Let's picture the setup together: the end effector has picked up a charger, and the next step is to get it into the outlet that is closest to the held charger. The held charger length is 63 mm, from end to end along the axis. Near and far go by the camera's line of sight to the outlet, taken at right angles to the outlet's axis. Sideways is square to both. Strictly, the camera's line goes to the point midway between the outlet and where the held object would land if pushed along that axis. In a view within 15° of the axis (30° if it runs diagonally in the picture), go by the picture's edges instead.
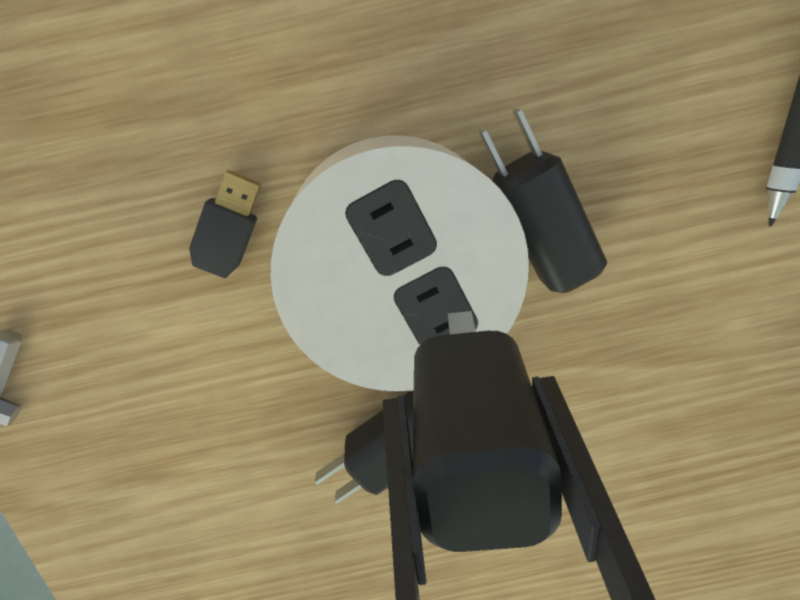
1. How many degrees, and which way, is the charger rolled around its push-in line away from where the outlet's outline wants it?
20° clockwise.
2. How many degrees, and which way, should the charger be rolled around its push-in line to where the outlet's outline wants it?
20° counterclockwise.
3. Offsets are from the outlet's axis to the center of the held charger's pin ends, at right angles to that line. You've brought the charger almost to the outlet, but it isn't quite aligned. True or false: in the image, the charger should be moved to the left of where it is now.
True
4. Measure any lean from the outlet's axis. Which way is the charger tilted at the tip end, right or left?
Right
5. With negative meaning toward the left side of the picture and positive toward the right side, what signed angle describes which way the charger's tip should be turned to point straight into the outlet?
-6°
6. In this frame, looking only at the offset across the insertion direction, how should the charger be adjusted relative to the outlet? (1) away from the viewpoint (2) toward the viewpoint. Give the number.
1
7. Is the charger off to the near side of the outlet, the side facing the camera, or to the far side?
near
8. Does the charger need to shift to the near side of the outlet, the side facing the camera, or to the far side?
far
